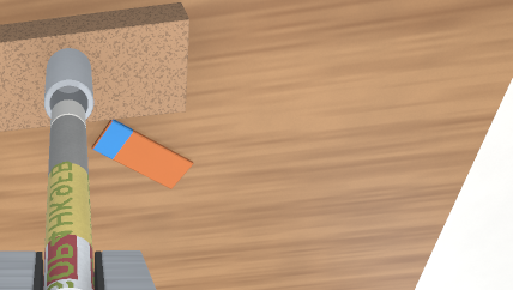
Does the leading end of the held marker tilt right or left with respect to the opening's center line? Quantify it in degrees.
0°
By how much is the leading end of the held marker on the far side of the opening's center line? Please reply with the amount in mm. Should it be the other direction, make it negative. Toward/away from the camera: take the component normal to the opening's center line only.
-0.8
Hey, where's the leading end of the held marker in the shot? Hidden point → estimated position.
[68, 114]
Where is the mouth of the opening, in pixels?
[69, 104]
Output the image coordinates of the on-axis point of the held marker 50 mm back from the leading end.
[68, 193]
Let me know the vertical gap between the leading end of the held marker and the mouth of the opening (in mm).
10.0 mm
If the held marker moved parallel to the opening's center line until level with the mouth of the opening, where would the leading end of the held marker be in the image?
[68, 102]
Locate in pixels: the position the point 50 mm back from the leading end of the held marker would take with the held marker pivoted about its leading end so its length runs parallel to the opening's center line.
[68, 193]
